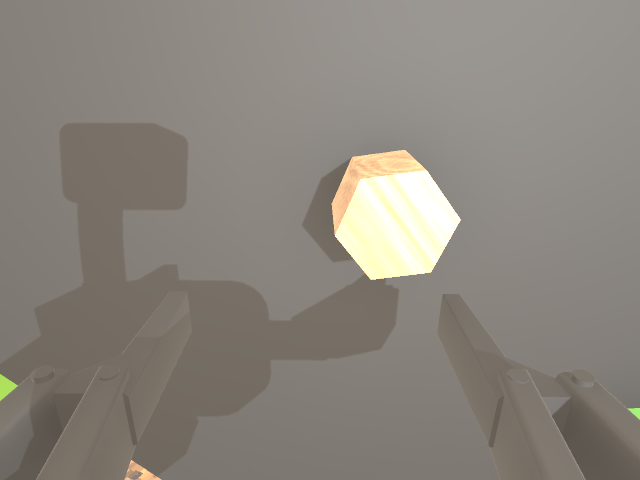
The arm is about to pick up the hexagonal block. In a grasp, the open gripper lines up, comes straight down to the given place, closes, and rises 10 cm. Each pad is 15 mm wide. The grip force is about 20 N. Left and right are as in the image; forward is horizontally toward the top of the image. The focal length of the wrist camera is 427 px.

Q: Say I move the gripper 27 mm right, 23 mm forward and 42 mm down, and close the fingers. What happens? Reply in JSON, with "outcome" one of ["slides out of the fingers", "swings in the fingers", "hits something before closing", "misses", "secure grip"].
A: {"outcome": "secure grip"}
